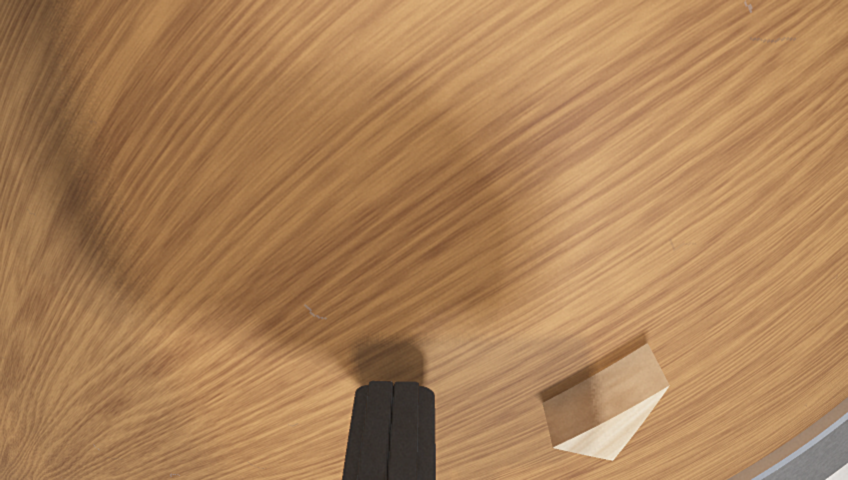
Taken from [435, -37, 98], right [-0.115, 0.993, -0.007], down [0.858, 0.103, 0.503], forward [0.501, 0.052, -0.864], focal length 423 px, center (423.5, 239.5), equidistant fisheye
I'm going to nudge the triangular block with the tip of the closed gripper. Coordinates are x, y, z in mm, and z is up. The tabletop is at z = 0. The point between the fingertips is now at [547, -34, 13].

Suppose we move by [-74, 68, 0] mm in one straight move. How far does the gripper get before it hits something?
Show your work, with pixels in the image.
Path of the gripper's tip: [395, 405] to [680, 228]
Height above the table: 13 mm to 13 mm
Nothing is in the way.
Answer: All the way

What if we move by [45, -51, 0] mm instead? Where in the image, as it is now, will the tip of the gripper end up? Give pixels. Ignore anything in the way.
[265, 452]

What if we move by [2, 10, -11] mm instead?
[425, 386]
